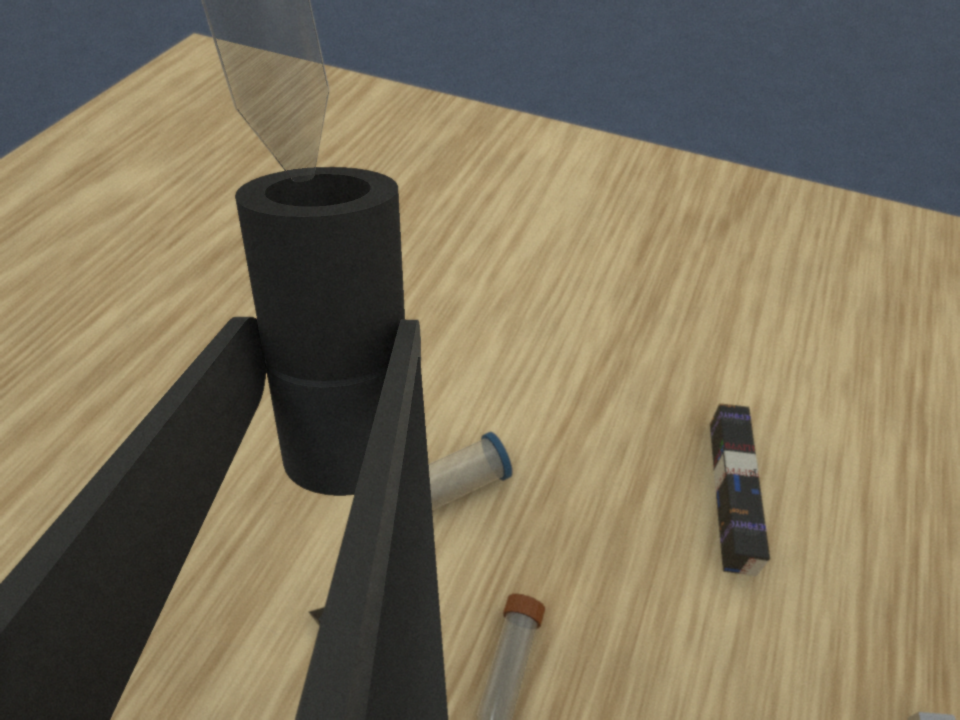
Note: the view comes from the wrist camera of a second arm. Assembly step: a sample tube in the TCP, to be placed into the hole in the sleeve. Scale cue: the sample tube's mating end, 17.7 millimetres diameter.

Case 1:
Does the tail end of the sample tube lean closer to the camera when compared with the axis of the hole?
Yes
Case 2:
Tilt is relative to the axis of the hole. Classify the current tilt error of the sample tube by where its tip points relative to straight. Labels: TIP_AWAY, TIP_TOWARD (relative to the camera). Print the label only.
TIP_AWAY
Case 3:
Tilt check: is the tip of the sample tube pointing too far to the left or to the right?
right
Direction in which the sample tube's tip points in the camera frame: [0.08, 0.77, 0.63]
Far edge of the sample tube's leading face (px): (302, 173)
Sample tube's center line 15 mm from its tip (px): (283, 102)
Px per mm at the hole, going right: 5.0
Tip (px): (303, 177)
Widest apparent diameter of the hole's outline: 106 px
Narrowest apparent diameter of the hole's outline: 32 px
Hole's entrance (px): (318, 189)
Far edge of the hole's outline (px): (316, 174)
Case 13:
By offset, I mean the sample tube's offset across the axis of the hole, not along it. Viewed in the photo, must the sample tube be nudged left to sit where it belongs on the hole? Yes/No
No
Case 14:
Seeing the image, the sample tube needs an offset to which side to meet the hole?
The right
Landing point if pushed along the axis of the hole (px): (304, 191)
